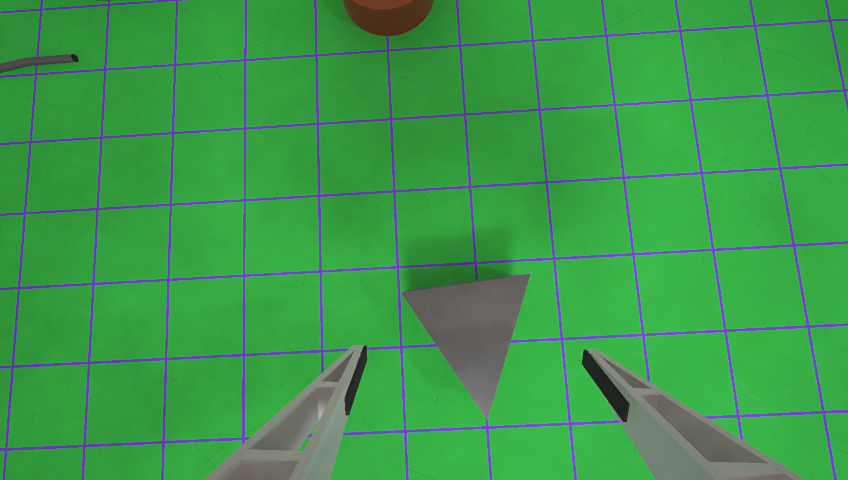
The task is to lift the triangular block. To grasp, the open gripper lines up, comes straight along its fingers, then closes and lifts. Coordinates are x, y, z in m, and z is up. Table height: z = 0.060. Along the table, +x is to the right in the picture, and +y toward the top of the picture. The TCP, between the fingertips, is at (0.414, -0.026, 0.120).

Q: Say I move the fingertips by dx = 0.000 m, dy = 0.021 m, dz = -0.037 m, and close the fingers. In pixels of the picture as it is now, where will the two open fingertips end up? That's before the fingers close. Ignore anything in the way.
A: (383, 285) and (542, 287)

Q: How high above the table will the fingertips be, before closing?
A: 0.024 m

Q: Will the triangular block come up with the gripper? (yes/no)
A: yes
